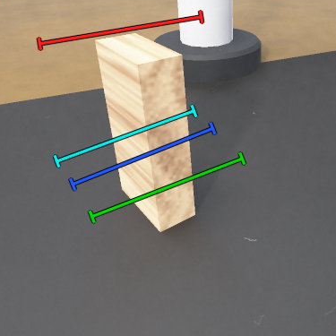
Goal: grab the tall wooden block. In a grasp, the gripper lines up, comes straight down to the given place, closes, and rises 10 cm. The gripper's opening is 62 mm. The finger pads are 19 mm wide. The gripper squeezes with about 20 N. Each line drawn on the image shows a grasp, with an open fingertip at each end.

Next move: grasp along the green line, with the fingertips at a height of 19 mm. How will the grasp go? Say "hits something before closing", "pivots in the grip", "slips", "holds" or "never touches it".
holds
